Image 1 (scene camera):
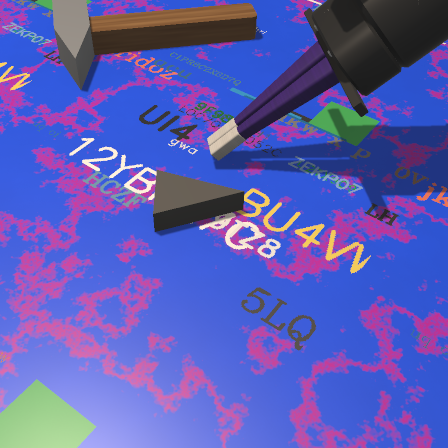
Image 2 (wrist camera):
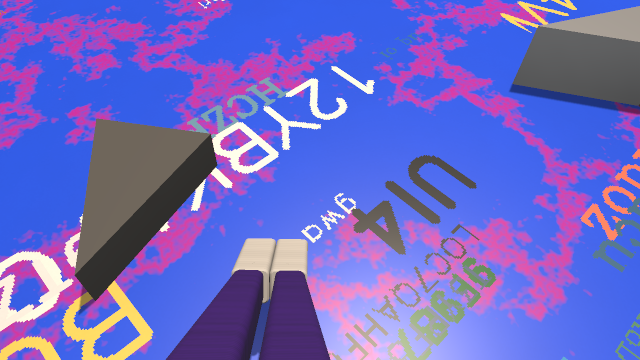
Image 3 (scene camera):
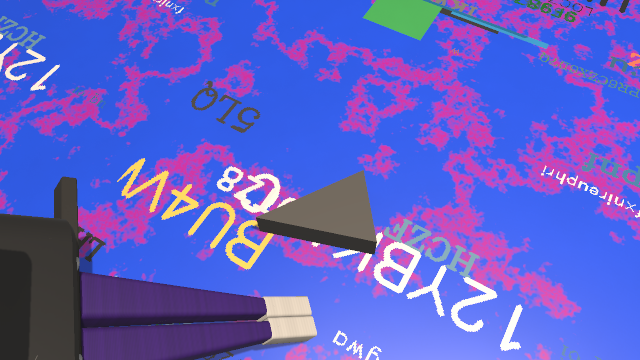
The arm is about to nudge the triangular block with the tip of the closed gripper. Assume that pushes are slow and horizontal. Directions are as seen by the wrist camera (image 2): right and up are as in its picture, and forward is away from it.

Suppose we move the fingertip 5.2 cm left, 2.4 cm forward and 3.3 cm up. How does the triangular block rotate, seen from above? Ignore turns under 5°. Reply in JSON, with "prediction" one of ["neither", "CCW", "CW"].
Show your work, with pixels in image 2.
The push goes from [276, 253] to [143, 156].
In image 2, it goes mostly left.
The center of mass is at [138, 184].
The push's line passes above the center of mass.
Pushing left, above the center of mass, turns it counterclockwise.
Answer: {"prediction": "CCW"}
